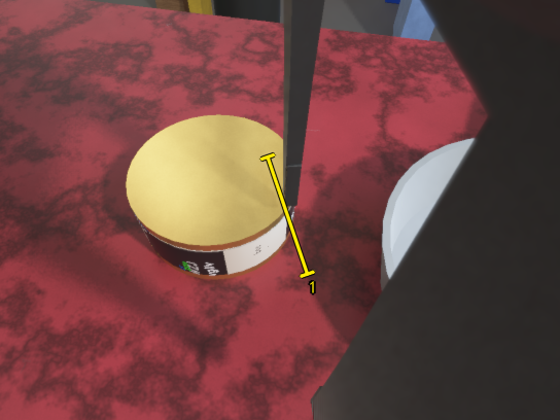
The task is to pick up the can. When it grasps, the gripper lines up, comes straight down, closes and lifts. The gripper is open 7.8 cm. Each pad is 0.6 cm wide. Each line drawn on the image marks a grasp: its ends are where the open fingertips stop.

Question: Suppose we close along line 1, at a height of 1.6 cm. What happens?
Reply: A finger hits the can on the way in.
